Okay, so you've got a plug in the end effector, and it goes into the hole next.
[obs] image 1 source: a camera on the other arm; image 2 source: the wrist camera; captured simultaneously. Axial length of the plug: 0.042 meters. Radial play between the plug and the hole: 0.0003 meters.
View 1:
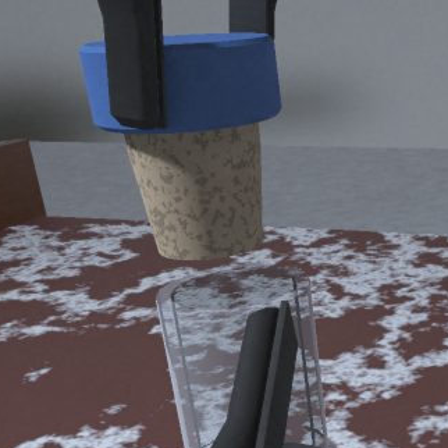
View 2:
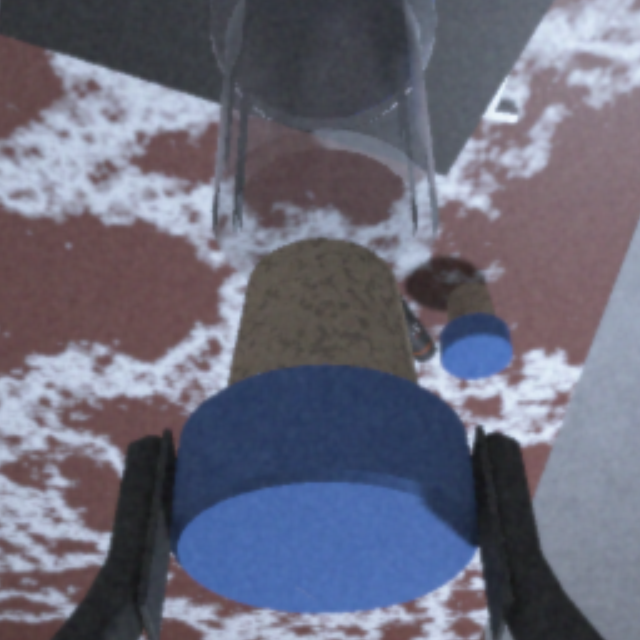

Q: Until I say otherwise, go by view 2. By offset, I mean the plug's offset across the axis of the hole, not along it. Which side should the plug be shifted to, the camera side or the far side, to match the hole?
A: The camera side, 4.4 mm.

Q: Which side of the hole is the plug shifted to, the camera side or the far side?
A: The far side, 4.4 mm.
